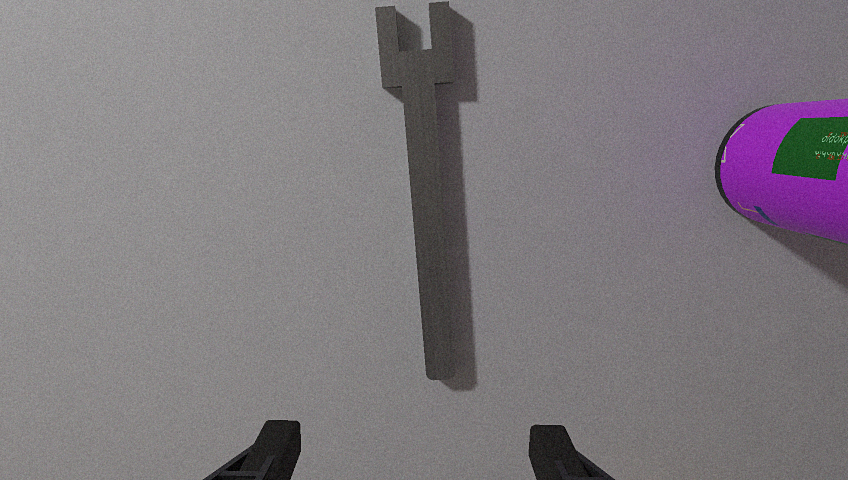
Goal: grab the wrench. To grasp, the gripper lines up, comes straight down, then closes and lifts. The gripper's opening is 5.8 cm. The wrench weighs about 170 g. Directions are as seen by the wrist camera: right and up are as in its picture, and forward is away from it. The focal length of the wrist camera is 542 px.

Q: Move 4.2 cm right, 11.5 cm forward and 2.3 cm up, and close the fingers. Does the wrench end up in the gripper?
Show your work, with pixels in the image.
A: Open fingertips: (447, 298) and (571, 300)
Their height above the table: 0.6 cm
Way in: a finger hits the wrench at (429, 307).
Answer: No
